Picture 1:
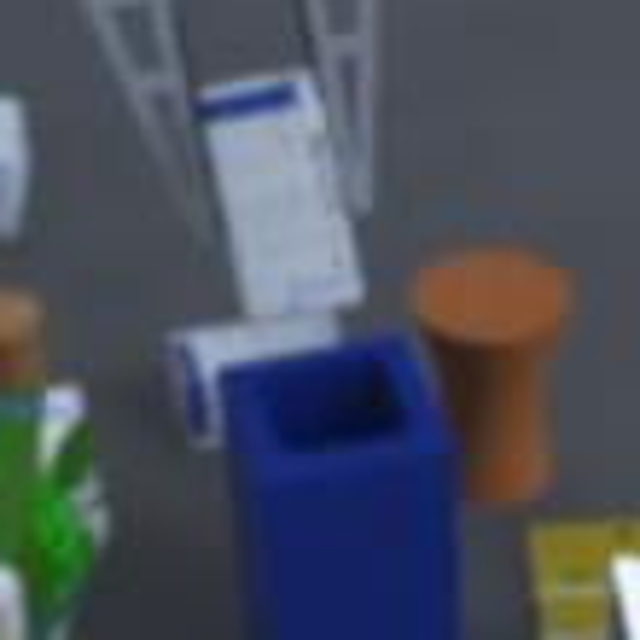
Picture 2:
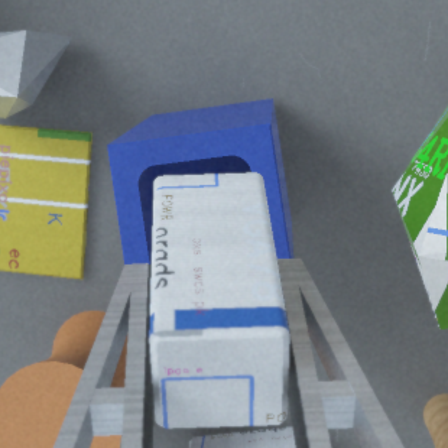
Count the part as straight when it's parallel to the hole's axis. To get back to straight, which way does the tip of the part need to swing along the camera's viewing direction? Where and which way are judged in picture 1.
Away from the camera
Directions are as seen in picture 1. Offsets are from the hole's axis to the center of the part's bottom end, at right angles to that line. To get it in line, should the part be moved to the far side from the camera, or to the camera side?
To the far side from the camera, 5.9 mm.
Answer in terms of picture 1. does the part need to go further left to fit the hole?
no
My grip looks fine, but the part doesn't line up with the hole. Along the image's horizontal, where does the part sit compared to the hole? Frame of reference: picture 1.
To the left of it.
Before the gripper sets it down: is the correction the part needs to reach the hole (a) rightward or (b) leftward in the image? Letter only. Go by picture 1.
a
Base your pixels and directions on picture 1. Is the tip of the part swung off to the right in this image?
Yes.
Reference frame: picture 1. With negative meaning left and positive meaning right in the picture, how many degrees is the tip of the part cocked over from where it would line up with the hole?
8°
